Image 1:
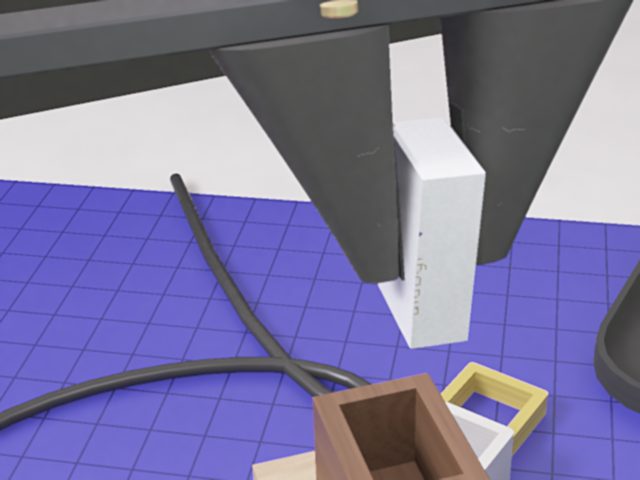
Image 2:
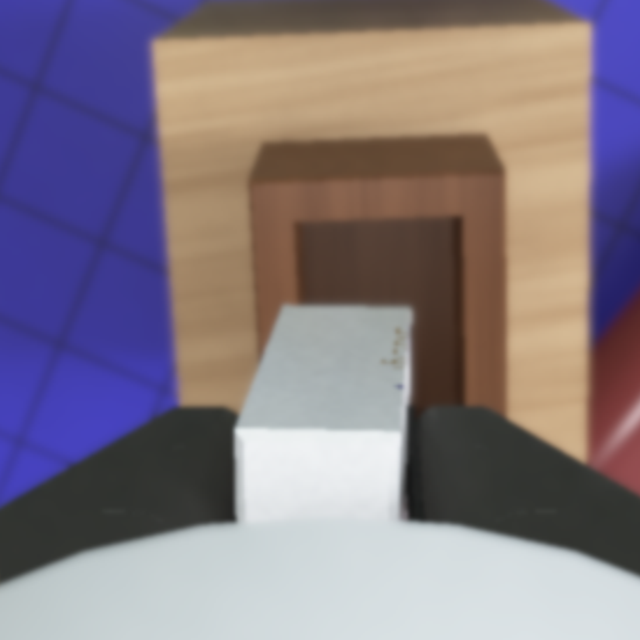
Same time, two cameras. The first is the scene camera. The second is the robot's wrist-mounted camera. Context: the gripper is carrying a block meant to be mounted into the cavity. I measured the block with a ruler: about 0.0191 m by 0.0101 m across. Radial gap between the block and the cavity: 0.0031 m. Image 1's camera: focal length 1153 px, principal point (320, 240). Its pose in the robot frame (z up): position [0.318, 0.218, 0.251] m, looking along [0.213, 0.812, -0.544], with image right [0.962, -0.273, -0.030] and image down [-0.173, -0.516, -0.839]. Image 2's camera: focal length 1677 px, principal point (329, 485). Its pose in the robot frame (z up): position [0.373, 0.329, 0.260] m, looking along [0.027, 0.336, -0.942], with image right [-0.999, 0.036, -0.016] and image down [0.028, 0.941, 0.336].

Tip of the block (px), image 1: (421, 314)
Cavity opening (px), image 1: (398, 437)
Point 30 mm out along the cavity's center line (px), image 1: (399, 310)
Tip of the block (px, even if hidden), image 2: (346, 419)
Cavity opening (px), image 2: (382, 346)
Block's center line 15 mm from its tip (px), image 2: (335, 480)
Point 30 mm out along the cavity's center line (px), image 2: (387, 440)
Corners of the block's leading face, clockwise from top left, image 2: (291, 311), (402, 312), (399, 523), (293, 520)
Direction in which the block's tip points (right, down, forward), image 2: [0.07, -0.34, 0.94]
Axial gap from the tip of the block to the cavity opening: 29.7 mm
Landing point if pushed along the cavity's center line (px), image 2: (348, 328)
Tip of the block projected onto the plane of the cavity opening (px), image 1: (418, 440)

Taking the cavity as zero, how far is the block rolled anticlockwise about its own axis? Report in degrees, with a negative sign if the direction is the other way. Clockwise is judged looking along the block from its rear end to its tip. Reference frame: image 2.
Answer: -2.4

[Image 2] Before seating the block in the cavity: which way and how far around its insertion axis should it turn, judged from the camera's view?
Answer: counterclockwise 2.4°

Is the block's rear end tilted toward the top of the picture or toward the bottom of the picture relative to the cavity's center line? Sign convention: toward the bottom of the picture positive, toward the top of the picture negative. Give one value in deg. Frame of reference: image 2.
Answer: 0.1

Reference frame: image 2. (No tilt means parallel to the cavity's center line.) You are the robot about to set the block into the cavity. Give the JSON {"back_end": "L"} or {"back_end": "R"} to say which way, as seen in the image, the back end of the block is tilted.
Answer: {"back_end": "L"}

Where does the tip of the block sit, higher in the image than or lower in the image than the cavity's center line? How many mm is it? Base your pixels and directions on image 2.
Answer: 1.7 mm higher
